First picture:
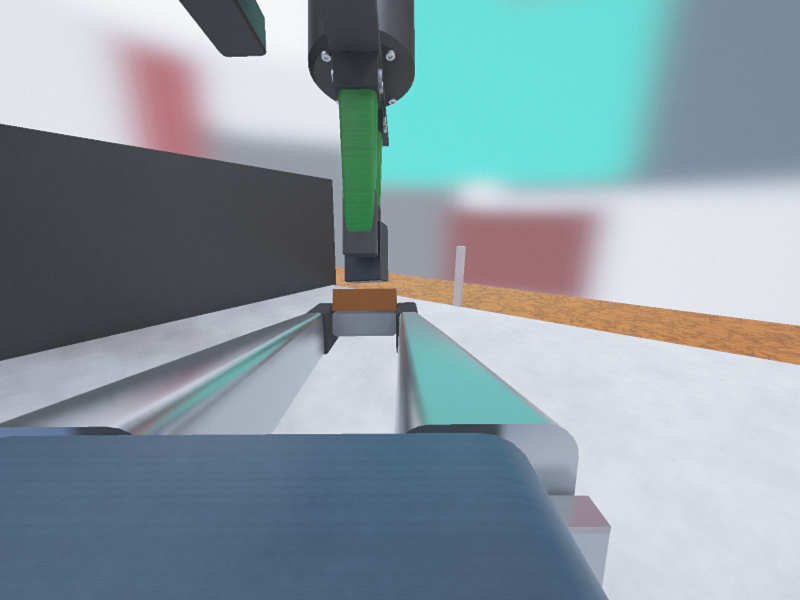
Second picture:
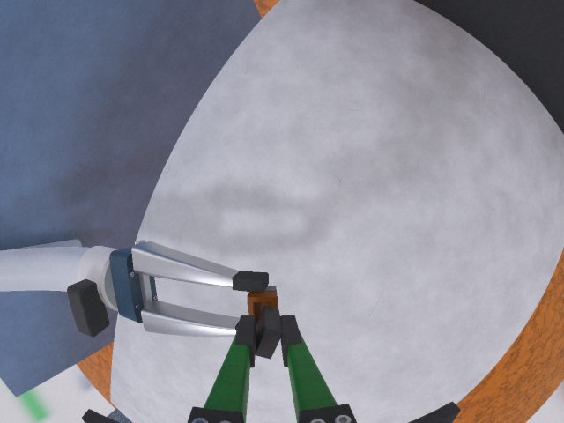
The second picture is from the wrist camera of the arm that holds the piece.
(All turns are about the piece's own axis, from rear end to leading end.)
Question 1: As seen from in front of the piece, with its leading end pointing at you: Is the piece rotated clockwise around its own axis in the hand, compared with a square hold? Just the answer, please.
No
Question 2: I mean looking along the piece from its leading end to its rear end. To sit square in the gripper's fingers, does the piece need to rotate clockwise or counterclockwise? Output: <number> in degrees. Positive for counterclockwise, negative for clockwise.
-20
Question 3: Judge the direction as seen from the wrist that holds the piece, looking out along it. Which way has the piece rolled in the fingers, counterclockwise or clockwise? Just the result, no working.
Clockwise
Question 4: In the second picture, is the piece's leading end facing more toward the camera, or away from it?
Away
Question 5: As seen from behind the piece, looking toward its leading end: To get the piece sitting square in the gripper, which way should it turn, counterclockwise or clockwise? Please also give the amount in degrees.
Counterclockwise, 20°
